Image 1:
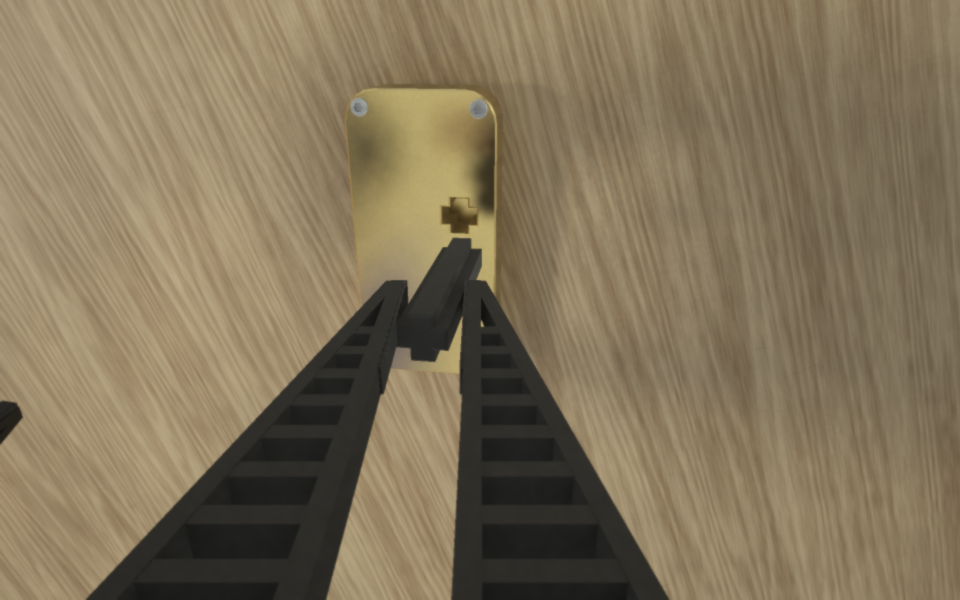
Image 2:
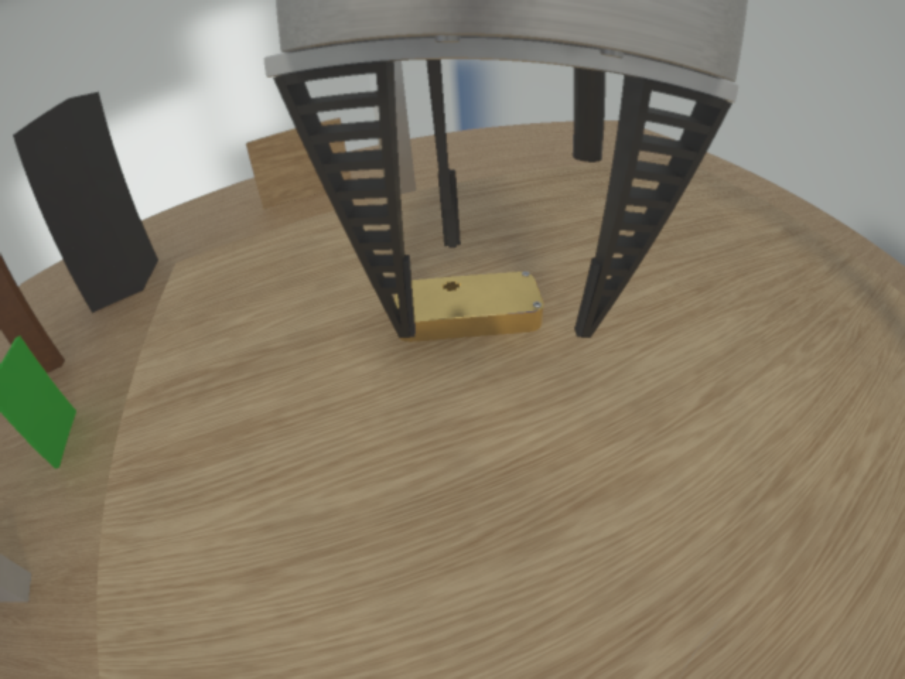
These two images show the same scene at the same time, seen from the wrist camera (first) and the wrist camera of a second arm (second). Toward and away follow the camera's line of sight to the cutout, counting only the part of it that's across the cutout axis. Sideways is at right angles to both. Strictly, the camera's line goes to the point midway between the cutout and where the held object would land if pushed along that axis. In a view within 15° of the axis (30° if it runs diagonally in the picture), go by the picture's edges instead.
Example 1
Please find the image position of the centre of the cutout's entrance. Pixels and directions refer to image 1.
(458, 216)
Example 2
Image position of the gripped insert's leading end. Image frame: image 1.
(462, 255)
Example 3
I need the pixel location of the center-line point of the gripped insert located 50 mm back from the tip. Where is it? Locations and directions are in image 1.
(423, 334)
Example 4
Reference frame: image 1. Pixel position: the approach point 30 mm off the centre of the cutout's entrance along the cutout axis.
(440, 246)
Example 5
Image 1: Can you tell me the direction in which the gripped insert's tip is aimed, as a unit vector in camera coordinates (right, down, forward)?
[0.14, -0.40, 0.91]
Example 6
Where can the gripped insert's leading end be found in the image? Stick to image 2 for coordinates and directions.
(452, 244)
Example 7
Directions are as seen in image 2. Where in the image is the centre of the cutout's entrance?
(451, 285)
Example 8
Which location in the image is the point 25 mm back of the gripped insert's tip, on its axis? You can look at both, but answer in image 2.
(449, 210)
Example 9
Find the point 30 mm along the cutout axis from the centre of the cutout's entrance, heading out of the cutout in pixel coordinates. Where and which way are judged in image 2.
(448, 248)
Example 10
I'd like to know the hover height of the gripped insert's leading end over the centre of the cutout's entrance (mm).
29.2 mm
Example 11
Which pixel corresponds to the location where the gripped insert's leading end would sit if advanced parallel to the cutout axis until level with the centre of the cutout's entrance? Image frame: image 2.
(455, 280)
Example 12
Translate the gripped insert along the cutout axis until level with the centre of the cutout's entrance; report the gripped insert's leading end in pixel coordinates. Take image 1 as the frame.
(477, 226)
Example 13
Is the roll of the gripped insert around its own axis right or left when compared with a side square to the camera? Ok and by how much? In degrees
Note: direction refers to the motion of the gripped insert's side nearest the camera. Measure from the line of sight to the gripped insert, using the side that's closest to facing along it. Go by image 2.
Can't tell exactly from this view: somewhere between 29 degrees left and 9 degrees right. I'd look again from closer, or from another side.
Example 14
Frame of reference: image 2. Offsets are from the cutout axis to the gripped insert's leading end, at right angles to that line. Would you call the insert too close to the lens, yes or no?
No
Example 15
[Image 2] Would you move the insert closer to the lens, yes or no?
Yes
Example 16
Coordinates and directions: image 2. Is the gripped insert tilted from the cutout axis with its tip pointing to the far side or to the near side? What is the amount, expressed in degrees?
0 degrees
